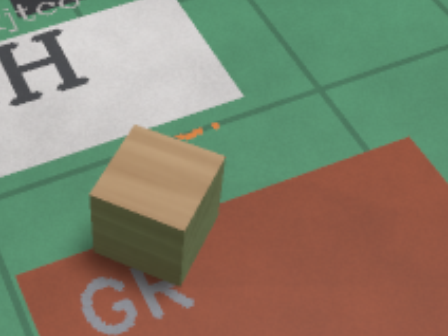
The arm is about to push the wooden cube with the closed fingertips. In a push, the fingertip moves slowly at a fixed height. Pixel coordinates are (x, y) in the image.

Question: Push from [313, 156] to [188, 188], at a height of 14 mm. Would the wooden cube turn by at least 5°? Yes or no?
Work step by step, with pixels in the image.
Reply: In the image, it goes mostly left.
The center of mass is at [157, 205]. Projected to the push's height, it's at [157, 197].
The push's line passes through the center of mass.
Pushing left, through the center of mass, slides it with almost no turn.
Answer: No
